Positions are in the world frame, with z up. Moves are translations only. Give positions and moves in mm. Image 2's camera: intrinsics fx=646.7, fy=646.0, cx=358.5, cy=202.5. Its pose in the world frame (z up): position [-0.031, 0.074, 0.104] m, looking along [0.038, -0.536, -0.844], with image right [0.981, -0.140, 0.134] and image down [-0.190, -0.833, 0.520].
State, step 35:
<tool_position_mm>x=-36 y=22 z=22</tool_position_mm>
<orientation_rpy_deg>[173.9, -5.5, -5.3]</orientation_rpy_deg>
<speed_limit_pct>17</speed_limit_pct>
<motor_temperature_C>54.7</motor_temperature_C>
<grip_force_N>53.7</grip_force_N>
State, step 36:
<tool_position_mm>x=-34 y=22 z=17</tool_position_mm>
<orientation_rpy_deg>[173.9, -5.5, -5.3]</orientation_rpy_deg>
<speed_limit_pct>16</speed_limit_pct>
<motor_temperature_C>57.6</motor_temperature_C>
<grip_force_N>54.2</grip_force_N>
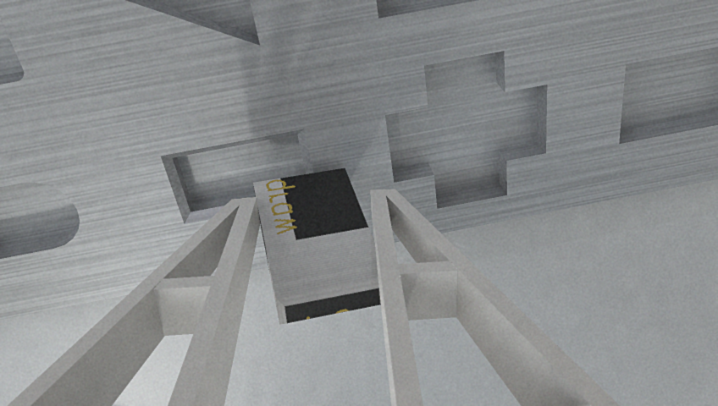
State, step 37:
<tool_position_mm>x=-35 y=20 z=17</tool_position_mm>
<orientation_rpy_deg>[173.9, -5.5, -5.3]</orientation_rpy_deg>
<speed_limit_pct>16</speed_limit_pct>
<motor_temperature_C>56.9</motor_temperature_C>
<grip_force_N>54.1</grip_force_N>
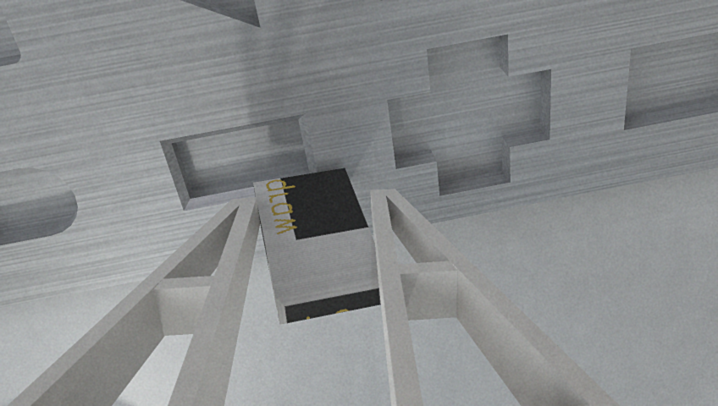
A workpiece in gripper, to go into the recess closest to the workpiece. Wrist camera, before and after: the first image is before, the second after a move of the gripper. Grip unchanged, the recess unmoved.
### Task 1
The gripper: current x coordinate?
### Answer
-35
